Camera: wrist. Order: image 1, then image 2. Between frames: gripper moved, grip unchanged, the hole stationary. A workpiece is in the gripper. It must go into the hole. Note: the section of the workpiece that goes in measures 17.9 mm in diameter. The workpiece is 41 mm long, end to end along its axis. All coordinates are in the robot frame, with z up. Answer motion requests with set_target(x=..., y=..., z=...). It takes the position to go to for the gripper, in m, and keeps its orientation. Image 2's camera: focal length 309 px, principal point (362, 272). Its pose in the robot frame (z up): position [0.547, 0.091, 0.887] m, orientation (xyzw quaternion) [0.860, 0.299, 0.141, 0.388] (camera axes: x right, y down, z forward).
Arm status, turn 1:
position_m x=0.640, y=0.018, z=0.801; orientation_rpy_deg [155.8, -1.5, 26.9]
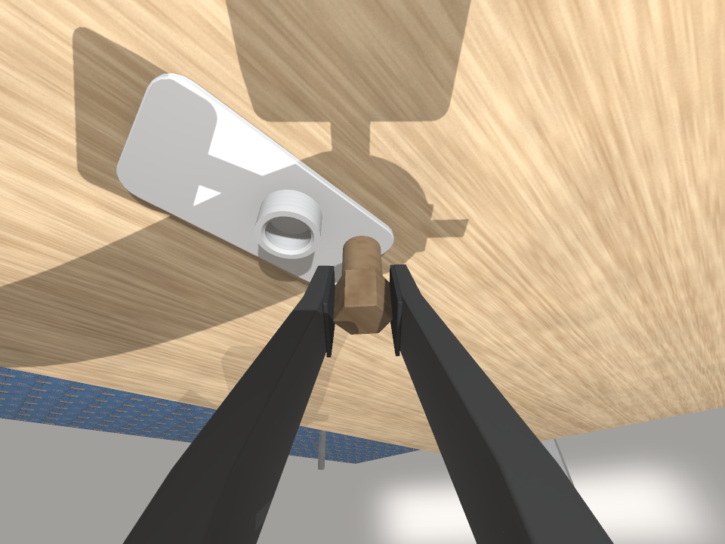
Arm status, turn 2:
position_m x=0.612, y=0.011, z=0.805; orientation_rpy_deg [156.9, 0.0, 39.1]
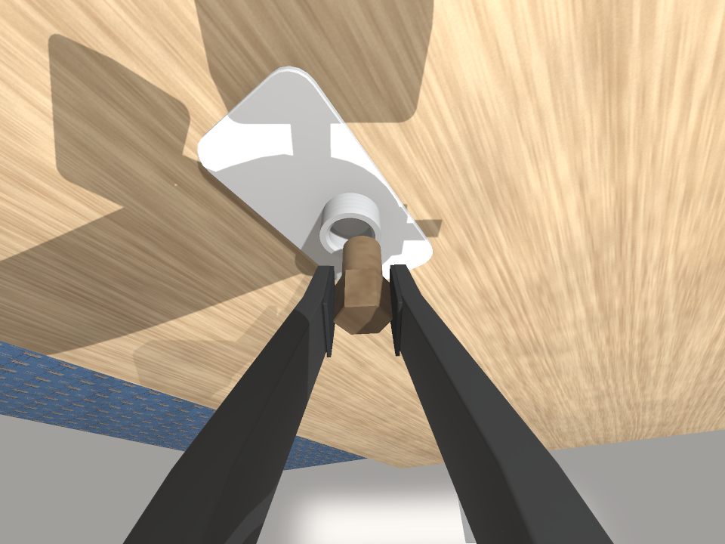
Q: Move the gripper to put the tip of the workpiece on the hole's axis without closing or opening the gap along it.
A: set_target(x=0.608, y=0.008, z=0.805)

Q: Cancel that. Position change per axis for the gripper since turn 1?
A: x=-0.028, y=-0.007, z=0.004

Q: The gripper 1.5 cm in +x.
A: set_target(x=0.627, y=0.011, z=0.805)
